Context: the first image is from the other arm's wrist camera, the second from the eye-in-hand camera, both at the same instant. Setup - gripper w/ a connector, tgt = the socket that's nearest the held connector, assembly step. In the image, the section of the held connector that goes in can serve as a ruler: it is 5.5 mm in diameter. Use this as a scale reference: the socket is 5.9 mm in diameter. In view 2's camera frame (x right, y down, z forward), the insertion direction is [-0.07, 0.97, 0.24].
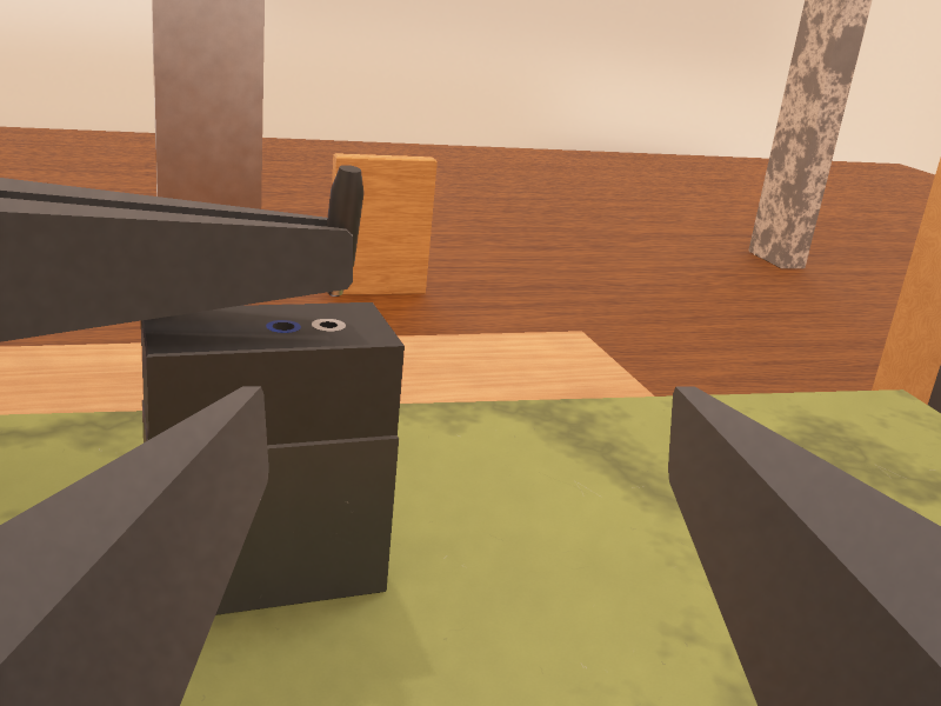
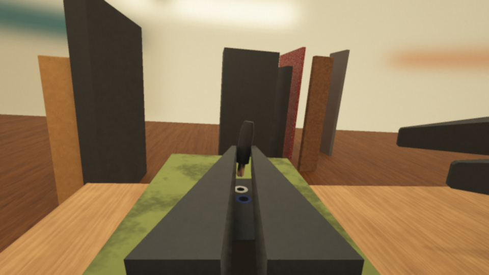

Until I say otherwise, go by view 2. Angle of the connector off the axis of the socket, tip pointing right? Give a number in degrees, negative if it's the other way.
-5

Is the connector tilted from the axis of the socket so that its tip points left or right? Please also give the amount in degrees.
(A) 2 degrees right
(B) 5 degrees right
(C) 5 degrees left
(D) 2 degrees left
C
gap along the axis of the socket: 10.2 mm
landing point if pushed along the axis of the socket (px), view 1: (332, 323)

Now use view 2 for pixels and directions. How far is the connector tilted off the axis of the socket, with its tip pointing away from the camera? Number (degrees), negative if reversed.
-4

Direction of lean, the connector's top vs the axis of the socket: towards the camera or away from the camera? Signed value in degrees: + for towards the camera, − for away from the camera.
-4
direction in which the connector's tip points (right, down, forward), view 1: [-0.18, 0.87, 0.45]

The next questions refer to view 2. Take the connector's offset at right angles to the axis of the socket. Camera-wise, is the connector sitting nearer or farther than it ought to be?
farther

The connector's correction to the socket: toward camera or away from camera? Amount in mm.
Toward camera, 1.4 mm.
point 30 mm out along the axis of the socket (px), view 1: (332, 235)
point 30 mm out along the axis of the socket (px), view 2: (243, 151)
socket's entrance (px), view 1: (328, 324)
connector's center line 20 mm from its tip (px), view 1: (341, 236)
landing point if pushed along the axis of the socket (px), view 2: (238, 188)
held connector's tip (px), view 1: (334, 294)
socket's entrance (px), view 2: (240, 189)
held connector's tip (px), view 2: (239, 176)

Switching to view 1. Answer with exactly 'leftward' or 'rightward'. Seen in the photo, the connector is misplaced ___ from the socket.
rightward

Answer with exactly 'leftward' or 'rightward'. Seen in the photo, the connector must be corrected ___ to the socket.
leftward
